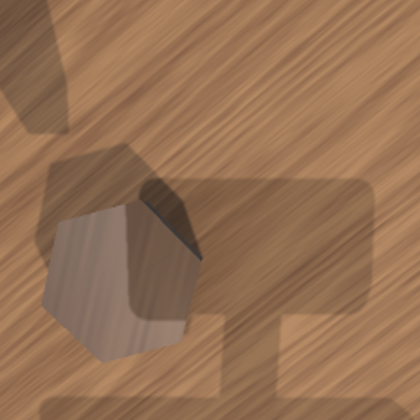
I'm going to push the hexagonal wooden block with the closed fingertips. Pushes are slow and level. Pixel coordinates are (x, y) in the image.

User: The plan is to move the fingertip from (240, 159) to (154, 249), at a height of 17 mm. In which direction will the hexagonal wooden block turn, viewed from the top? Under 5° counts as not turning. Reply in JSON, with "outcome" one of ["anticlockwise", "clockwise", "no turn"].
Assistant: {"outcome": "no turn"}
